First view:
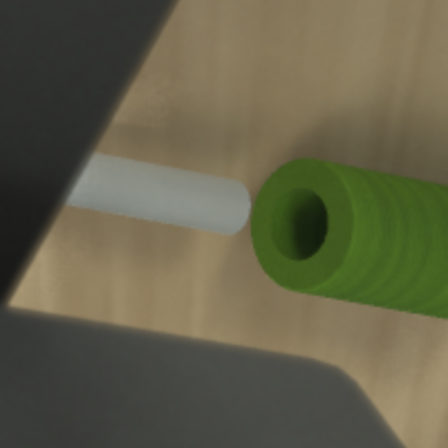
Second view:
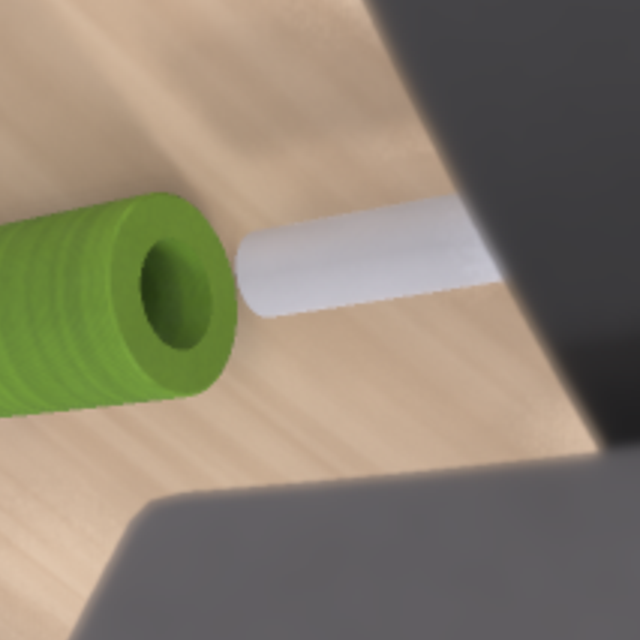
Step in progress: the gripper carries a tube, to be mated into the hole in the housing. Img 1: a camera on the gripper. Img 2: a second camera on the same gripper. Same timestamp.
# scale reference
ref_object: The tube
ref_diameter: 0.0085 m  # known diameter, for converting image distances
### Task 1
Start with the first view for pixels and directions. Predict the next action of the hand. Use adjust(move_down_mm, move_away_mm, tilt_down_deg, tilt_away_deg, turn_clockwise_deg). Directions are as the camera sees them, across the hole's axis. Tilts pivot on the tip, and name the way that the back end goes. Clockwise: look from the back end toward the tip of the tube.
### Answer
adjust(0.5, -0.8, 0, 0, 0)

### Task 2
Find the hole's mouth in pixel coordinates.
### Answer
[298, 223]

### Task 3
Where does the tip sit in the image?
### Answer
[230, 207]

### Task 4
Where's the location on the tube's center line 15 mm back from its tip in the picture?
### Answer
[139, 189]

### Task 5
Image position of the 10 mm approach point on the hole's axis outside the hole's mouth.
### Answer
[239, 212]

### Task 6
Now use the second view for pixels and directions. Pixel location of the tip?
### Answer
[262, 273]

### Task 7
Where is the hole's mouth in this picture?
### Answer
[176, 293]

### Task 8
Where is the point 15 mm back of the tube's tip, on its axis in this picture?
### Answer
[386, 252]

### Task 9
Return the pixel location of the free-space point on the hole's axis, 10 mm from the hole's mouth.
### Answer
[251, 281]

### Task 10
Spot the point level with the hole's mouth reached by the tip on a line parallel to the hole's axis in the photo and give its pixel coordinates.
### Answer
[180, 287]

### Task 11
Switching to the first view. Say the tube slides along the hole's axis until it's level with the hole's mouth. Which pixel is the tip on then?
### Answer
[294, 219]

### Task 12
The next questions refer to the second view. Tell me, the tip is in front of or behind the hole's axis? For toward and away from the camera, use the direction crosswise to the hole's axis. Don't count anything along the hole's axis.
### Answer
behind

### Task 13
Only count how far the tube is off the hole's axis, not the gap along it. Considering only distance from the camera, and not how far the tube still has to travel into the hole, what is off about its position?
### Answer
It is too far from the camera
